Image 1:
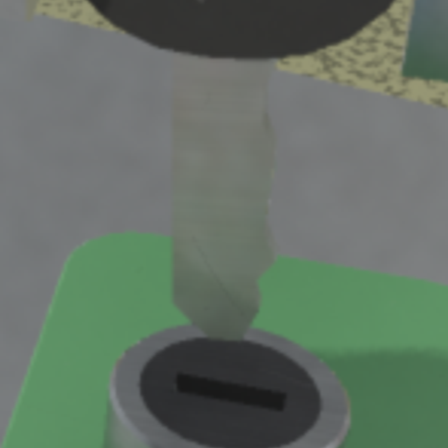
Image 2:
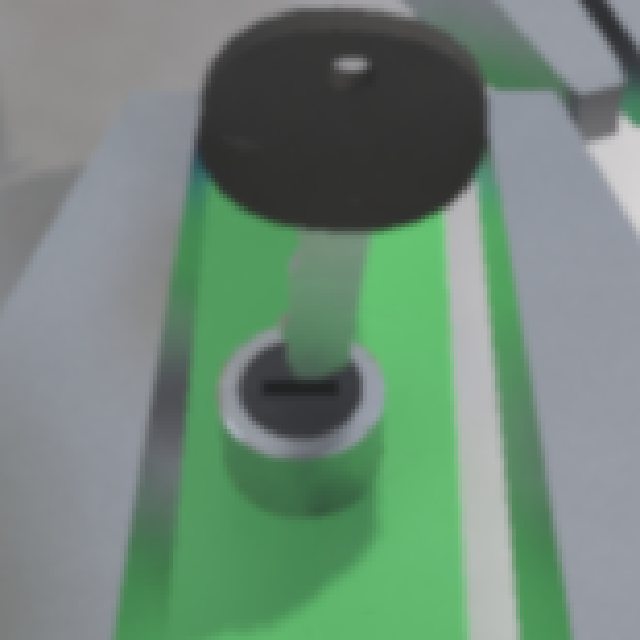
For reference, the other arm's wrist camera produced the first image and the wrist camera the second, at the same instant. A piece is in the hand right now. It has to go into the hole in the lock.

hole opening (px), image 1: (229, 392)
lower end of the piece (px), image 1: (226, 333)
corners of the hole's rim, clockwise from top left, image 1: (177, 373), (286, 393), (283, 412), (172, 391)
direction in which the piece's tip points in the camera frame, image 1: [0.11, 0.85, 0.51]
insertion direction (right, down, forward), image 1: [0.03, 0.83, 0.56]
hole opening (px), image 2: (300, 387)
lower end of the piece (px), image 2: (308, 370)
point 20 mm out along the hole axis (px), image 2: (296, 271)
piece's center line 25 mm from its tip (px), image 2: (329, 220)
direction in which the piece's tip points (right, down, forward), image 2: [-0.10, 0.68, 0.72]
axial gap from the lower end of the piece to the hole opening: 4.8 mm
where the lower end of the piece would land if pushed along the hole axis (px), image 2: (309, 396)
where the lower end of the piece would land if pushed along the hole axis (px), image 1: (219, 380)
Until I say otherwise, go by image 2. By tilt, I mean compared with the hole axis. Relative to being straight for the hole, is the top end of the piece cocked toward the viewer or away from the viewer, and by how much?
Toward the viewer, 2°
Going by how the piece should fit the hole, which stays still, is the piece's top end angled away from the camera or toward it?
The top end is angled 2 degrees toward the camera.
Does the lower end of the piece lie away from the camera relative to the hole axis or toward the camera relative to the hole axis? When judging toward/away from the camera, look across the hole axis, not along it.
toward
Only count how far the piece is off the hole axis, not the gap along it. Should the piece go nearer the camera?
No
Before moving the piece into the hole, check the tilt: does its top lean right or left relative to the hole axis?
right
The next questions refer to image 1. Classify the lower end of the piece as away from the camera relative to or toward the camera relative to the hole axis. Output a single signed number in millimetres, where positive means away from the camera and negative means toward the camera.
+1.2
